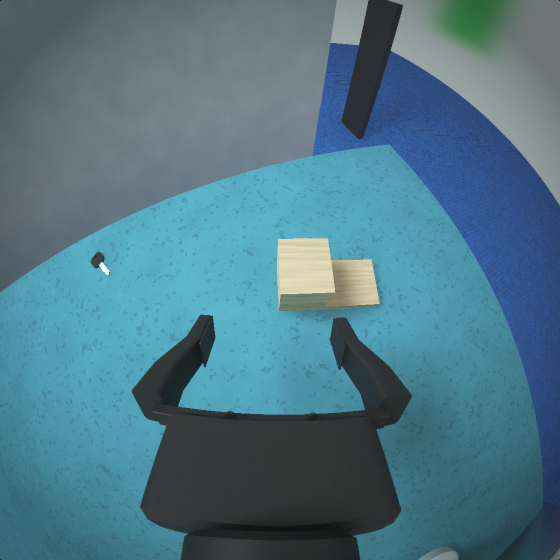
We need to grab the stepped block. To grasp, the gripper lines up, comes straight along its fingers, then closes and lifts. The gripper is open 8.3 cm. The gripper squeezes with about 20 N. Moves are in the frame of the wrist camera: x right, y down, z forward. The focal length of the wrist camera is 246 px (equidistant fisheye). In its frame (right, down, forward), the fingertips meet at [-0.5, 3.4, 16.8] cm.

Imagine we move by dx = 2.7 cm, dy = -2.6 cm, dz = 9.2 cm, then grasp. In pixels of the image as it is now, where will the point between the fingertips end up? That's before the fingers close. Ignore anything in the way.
[300, 287]

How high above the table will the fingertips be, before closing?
2.9 cm

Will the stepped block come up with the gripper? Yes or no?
Yes

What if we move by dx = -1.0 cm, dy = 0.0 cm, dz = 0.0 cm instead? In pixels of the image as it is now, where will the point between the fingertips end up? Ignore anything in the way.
[259, 328]

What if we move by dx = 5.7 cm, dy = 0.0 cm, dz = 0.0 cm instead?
[352, 327]

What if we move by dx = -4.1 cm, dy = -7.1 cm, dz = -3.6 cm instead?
[199, 215]

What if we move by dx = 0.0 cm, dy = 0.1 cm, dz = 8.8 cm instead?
[275, 313]

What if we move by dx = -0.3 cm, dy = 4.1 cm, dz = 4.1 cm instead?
[270, 364]

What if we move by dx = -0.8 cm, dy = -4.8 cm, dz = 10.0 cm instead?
[268, 267]

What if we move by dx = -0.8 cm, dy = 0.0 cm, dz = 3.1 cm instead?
[264, 321]

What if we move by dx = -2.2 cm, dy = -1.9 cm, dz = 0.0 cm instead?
[241, 302]
